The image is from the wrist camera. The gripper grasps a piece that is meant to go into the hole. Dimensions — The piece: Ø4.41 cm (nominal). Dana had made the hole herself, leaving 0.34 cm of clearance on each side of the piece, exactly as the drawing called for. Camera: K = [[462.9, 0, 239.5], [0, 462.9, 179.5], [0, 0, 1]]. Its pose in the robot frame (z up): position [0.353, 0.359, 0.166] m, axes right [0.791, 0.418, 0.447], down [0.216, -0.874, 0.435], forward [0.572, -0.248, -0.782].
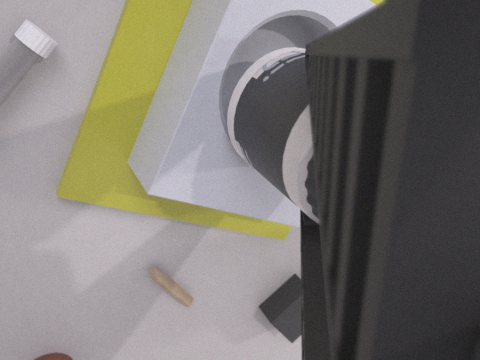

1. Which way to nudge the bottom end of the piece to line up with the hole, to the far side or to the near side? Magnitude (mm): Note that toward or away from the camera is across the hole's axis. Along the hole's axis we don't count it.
0.3 mm to the far side

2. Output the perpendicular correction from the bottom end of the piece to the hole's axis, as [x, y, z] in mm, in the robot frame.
[0.9, 6.8, 0.0]

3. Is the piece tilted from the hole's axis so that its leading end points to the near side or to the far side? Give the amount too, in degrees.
0.0 deg

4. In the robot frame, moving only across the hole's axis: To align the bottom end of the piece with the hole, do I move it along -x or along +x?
+x

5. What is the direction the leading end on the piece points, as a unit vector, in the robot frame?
[0.00, 0.00, -1.00]

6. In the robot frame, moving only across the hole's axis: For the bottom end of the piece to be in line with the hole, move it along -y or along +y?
+y
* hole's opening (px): [289, 91]
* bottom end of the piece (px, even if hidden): [280, 109]
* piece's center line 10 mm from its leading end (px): [296, 118]
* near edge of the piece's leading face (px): [238, 85]
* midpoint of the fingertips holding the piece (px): [325, 135]
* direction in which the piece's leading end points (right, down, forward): [-0.45, -0.43, 0.78]
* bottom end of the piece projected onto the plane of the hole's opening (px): [279, 108]
